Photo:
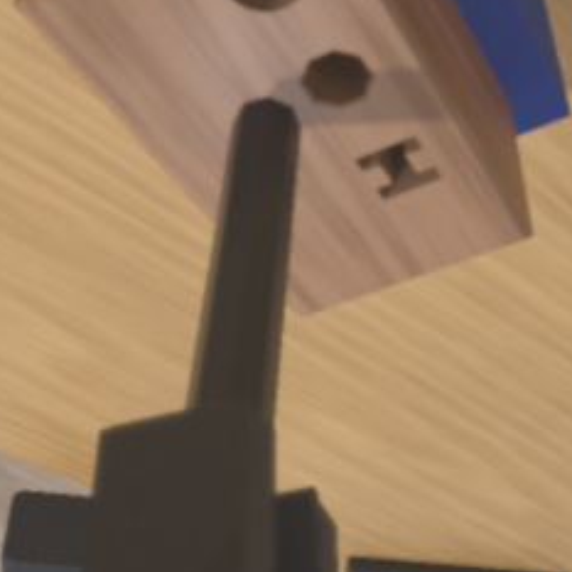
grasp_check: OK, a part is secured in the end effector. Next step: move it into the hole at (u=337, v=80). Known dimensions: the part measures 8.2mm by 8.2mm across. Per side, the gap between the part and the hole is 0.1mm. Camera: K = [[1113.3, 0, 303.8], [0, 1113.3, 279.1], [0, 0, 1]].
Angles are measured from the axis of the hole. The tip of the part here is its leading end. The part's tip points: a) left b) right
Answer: b

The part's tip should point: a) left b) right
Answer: a

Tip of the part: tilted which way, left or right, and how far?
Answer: 3° to the right

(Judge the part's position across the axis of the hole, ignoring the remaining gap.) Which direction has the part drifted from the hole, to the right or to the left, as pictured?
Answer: It has drifted to the left.

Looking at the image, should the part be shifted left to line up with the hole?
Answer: No

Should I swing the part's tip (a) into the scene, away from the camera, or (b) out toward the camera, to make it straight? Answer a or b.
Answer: b

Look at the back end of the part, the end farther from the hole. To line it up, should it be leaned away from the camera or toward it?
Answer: Away

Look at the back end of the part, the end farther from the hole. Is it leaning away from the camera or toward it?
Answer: Toward it

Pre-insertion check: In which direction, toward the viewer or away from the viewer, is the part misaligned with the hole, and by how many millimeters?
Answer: Away from the viewer, 3 mm
